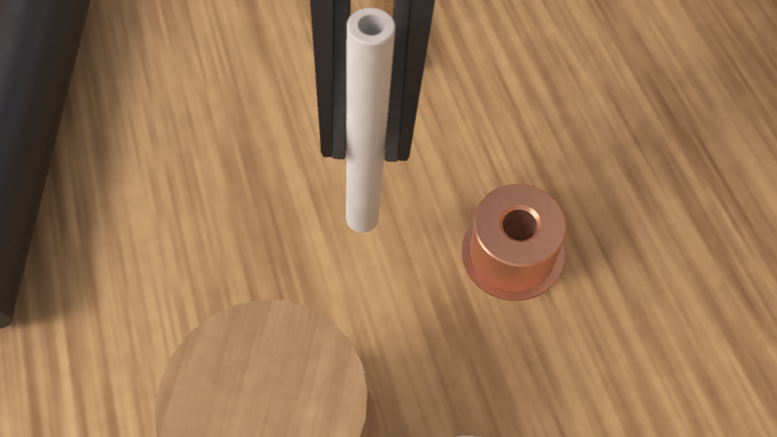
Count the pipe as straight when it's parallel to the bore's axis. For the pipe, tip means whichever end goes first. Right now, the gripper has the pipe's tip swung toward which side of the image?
Left
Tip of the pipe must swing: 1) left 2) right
2
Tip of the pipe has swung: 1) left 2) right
1
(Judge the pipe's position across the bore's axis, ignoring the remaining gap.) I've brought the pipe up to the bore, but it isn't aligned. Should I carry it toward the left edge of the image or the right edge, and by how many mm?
The right edge, 34.5 mm
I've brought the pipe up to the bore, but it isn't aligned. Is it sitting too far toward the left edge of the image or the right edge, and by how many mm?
The left edge, 34.5 mm
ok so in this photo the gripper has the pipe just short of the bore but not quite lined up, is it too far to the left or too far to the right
too far to the left
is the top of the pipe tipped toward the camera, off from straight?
no
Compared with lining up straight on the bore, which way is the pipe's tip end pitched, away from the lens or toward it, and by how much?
Toward the lens, 2°
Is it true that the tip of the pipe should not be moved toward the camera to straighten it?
Yes
